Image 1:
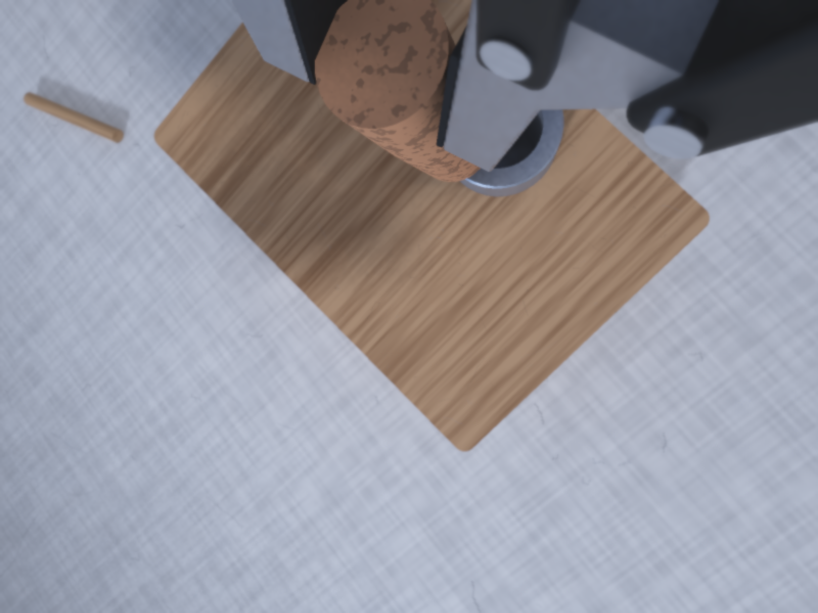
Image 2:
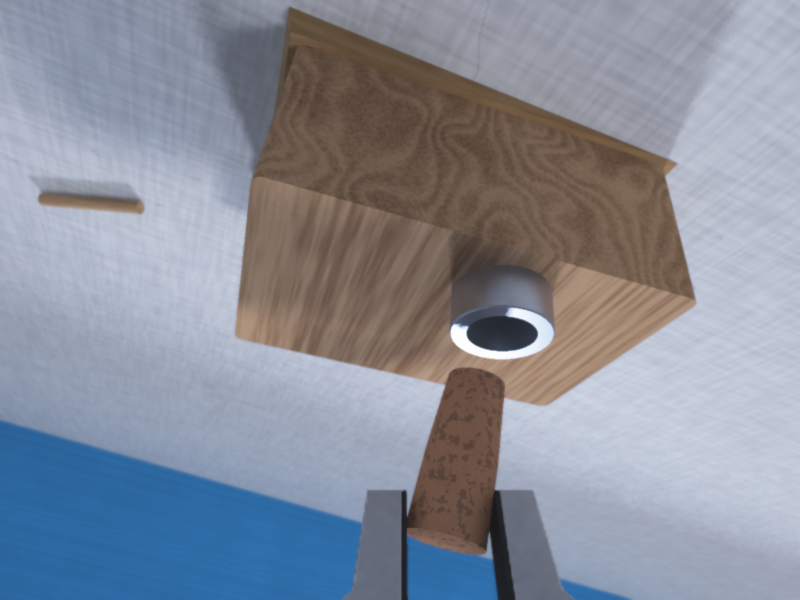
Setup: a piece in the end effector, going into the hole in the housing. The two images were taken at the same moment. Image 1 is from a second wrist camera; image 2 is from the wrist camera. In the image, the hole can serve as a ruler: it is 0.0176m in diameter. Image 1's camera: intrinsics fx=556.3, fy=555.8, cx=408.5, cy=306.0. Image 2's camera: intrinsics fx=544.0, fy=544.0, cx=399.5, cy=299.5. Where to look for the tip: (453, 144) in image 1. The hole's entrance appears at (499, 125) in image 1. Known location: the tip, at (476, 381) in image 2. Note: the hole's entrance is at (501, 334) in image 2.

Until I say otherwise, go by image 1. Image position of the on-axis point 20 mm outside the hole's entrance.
(497, 93)

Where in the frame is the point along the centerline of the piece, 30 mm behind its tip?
(401, 83)

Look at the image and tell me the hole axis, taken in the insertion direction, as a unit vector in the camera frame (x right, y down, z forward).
[0.18, -0.05, 0.98]

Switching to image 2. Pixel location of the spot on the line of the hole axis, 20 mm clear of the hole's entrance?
(502, 410)

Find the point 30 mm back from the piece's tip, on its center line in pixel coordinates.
(452, 501)

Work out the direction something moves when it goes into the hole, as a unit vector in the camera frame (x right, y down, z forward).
[0.09, -0.83, 0.55]

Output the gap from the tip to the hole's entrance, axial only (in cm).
0.9 cm

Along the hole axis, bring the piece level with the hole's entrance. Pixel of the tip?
(477, 350)

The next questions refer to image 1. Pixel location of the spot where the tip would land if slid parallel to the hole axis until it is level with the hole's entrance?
(457, 154)

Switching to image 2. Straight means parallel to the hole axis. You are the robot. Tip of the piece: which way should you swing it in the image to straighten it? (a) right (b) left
b

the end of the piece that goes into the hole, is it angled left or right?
right

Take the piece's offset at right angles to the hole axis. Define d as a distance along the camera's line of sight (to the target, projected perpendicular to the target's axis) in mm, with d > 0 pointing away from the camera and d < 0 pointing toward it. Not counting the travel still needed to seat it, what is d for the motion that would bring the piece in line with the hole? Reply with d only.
-8

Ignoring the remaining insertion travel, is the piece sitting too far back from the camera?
Yes.

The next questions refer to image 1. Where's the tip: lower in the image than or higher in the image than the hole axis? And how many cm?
Lower, 0.6 cm
